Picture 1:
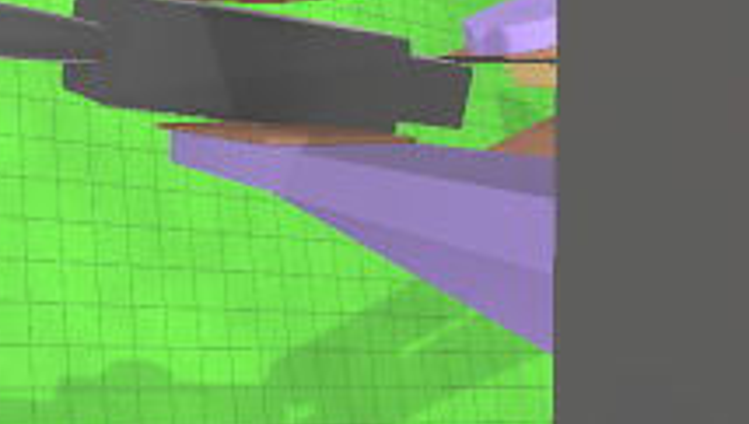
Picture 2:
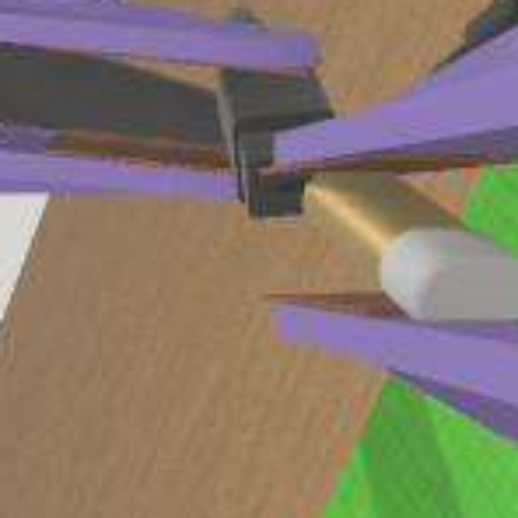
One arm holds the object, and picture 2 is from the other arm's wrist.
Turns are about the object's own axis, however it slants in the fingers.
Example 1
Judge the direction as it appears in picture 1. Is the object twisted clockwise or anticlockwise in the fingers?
clockwise
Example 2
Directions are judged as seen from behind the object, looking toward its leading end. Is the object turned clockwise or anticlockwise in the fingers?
clockwise
